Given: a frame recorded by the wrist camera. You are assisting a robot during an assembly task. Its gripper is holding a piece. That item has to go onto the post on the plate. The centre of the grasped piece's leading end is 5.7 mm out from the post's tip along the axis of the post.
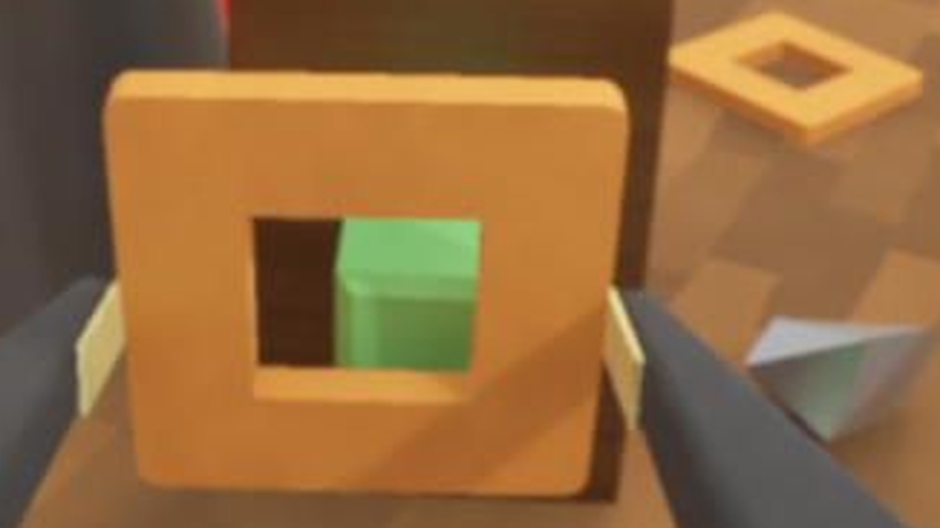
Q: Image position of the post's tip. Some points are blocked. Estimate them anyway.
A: [432, 367]
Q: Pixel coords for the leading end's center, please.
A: [364, 284]
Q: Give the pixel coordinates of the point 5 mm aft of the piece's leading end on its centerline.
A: [363, 311]
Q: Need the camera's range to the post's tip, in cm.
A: 19.2 cm
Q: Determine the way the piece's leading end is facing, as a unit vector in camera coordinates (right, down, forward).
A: [0.05, -0.54, 0.84]
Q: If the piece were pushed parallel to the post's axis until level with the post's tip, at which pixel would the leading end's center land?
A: [368, 257]
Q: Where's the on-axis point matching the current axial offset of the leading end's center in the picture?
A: [430, 395]
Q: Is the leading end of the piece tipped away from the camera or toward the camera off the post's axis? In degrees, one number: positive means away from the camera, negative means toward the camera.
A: -4
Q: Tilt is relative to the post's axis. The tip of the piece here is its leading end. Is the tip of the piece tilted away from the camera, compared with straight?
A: No
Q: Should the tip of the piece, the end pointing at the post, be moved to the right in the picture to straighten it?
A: Yes
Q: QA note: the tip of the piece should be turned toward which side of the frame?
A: Right
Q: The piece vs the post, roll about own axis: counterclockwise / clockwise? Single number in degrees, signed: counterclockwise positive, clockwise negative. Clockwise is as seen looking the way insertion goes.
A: 0
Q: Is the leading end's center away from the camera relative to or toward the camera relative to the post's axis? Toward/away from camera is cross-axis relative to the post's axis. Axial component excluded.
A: Toward
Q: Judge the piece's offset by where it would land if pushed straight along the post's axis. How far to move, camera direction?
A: 14.3 mm away from the camera.
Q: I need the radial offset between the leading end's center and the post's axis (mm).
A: 16.7 mm
